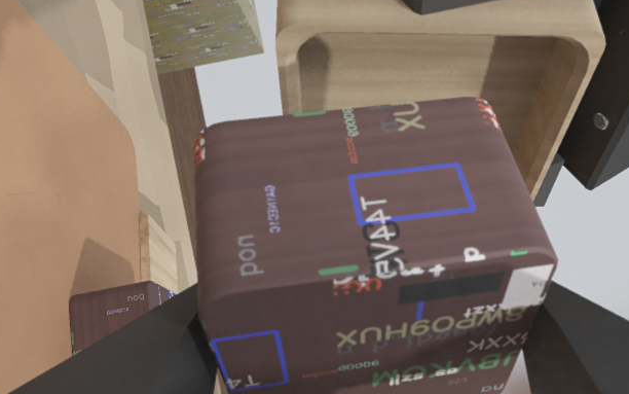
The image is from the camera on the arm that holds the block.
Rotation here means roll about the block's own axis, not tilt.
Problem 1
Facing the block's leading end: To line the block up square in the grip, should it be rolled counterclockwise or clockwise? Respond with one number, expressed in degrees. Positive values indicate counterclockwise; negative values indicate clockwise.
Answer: -1

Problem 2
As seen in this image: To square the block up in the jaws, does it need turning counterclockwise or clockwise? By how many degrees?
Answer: 1 degree counterclockwise
